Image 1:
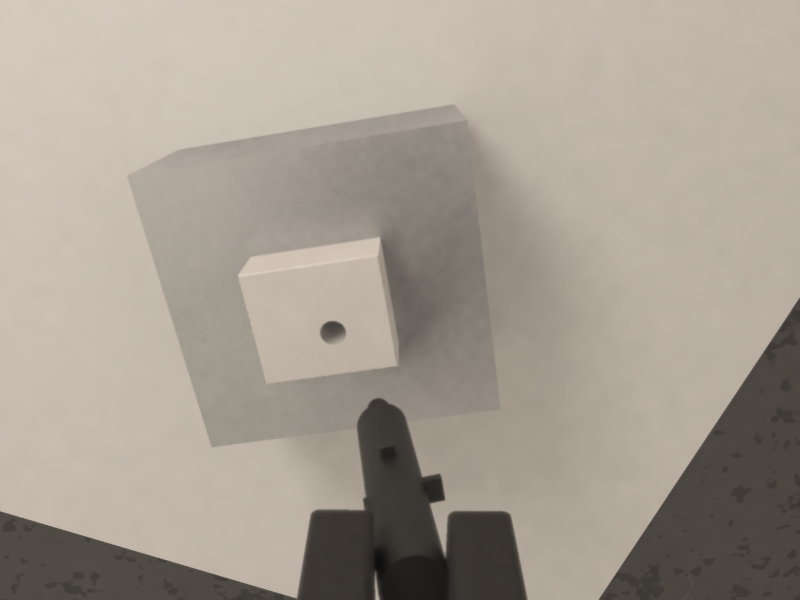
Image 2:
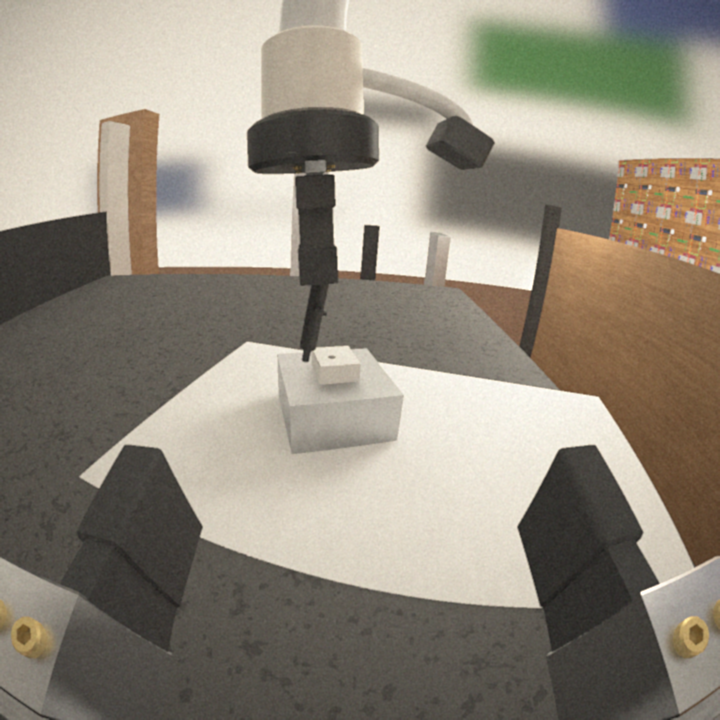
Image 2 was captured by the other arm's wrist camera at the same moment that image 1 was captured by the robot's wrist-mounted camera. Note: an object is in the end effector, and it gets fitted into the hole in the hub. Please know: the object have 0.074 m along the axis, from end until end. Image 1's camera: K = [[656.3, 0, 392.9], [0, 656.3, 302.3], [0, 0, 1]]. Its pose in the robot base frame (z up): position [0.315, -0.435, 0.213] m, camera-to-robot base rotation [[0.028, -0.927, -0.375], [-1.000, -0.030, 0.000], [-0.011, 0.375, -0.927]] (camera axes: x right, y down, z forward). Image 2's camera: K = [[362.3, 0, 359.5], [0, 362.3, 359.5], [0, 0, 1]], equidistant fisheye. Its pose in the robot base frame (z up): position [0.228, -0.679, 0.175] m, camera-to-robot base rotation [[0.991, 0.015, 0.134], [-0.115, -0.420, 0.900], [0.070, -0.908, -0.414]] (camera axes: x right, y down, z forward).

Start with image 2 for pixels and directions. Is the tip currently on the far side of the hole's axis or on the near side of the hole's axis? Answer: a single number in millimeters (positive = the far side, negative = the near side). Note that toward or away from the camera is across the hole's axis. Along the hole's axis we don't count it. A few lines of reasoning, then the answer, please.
Image 2: tip at (305, 360), hole at (331, 357)
Image 1: tip at (378, 408), hole at (333, 332)
Let g be the gap along the axis, d the offset away from image 2's camera, and s the offset to the right in image 2
s ≈ -20.4 mm
In image 2 it looks -3.4 mm out along the axis: 0.91 g + 0.41 d + 0.02 s = -3.4
In image 1 it looks 16.3 mm across the axis (right is positive): -0.98 d - 0.19 s = 16.3
Solving: g = 2.4 mm, d = -12.7 mm
Answer: -12.7
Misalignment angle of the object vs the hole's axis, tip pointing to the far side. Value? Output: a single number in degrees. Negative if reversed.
6
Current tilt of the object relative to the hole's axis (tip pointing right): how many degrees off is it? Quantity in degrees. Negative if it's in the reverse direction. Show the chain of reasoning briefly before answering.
Tip at (305, 360)
50 mm back along its center line: (317, 299)
If it were straight, that would be at (306, 295)
The difference has a component of 11.1 px right
At about 1.44 px/mm, that's 11.1 / 1.44 = 7.7 mm
Its back end leans asin(7.7 / 50) = 9° that way, so its tip points left
Answer: -9
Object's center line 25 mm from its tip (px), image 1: (386, 450)
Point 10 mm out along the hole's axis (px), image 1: (329, 349)
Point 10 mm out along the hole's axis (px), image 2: (332, 345)
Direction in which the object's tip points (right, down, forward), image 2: [-0.23, 0.84, 0.48]
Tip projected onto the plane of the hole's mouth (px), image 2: (305, 363)
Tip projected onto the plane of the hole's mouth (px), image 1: (378, 403)
